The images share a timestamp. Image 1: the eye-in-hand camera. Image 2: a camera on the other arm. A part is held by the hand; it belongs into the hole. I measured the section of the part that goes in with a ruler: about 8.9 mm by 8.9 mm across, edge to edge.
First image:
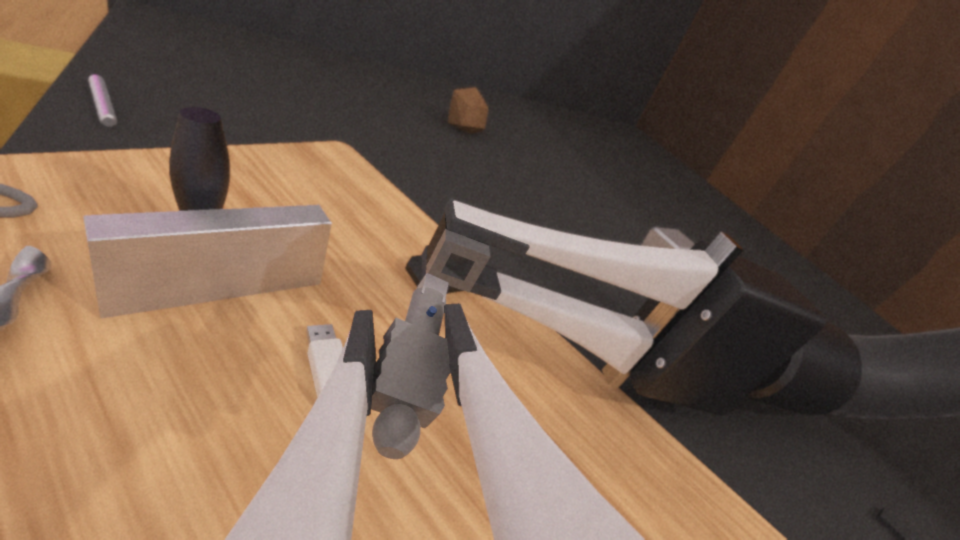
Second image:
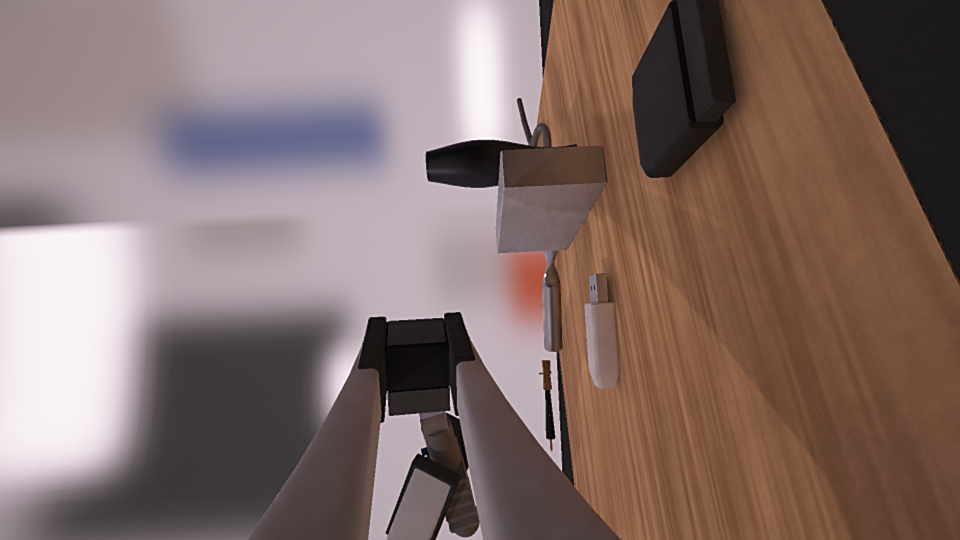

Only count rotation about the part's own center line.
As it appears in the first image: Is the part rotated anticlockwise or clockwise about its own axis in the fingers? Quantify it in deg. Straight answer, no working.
25° clockwise
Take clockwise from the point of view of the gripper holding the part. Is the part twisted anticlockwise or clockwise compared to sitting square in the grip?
clockwise
